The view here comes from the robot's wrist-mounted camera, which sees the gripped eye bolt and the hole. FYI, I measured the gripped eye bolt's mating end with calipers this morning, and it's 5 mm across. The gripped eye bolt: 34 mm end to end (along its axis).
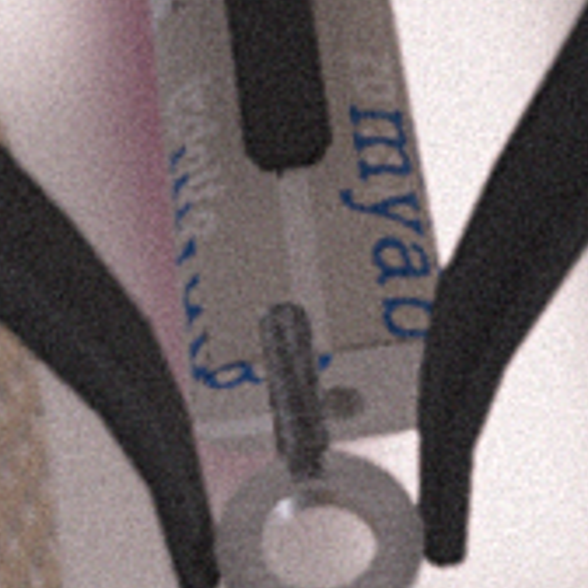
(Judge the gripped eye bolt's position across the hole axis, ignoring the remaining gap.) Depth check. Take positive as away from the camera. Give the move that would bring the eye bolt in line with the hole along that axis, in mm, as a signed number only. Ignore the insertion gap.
+15.9
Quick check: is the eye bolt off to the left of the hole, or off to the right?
It's off to the left.
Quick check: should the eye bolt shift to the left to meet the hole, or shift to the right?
It should shift to the right.
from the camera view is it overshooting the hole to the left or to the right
to the left
